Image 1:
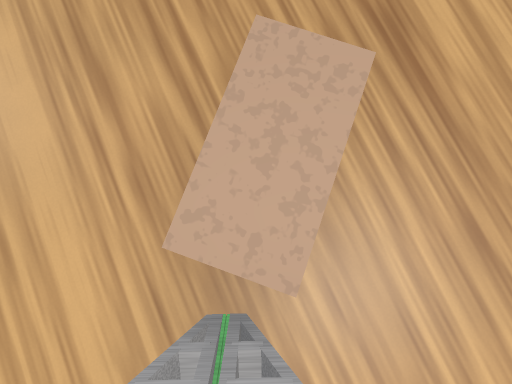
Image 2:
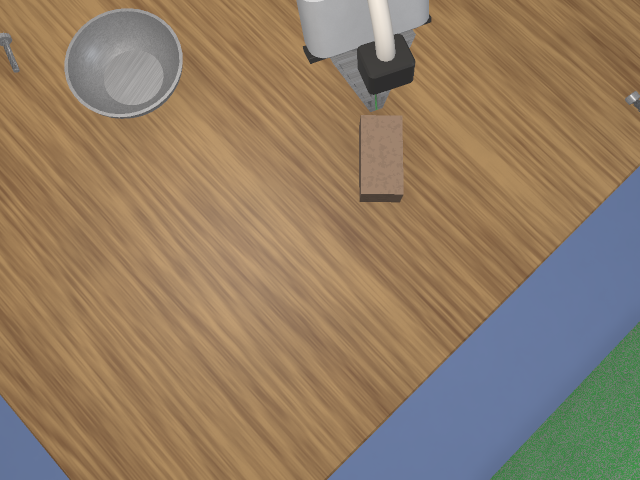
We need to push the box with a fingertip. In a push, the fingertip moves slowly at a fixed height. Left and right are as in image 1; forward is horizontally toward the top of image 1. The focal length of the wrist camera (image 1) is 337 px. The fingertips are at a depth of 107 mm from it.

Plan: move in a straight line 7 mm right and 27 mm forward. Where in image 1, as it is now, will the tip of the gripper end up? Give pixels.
(249, 244)

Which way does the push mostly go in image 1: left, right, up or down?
up

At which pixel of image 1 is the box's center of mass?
(272, 158)

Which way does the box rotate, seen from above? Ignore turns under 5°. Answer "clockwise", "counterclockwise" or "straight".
straight

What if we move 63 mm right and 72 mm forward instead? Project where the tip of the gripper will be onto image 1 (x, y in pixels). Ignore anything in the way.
(407, 114)
